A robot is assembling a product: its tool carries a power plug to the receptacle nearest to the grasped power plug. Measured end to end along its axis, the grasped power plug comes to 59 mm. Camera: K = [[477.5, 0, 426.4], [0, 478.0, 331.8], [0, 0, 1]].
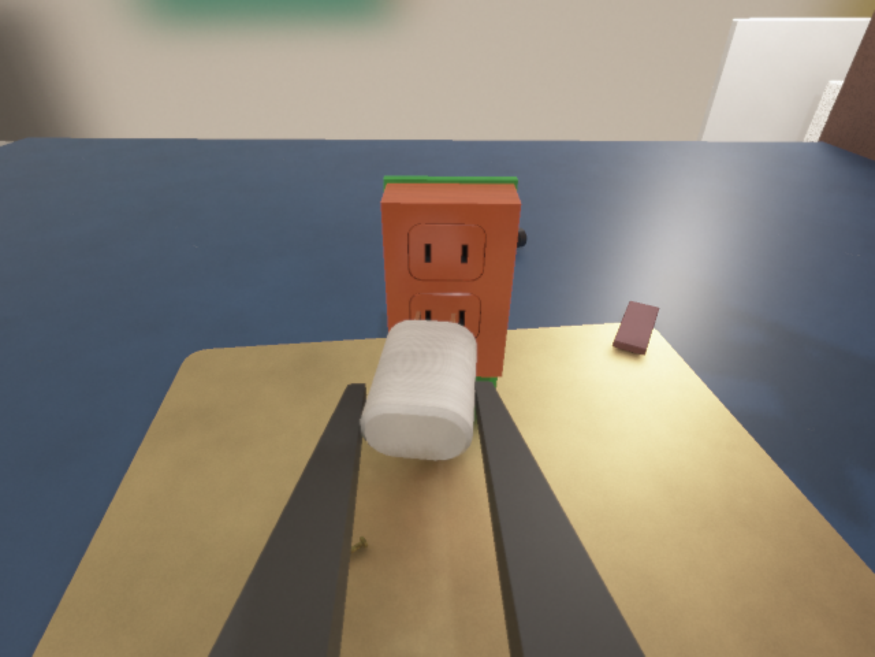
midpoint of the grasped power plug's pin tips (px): (436, 319)
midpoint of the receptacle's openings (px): (444, 318)
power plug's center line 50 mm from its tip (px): (418, 414)
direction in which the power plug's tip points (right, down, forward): [0.11, -0.56, 0.82]
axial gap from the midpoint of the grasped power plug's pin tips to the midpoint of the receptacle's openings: 5.7 mm
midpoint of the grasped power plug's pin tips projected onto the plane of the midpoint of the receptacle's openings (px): (436, 311)

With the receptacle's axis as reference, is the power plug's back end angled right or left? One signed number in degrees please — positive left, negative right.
4

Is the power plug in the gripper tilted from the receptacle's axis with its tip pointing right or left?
right

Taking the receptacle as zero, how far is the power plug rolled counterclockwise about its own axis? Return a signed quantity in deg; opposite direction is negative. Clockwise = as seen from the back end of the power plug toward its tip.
0

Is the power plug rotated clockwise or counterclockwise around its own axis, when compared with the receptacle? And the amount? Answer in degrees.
0 deg

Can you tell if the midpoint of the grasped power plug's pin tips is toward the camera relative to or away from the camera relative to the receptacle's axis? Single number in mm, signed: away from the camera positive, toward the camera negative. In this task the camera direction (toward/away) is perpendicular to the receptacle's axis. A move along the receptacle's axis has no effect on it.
-3.1

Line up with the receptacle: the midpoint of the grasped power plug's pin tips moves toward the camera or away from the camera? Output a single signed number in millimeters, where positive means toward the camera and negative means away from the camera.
-3.1
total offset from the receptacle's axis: 4.5 mm
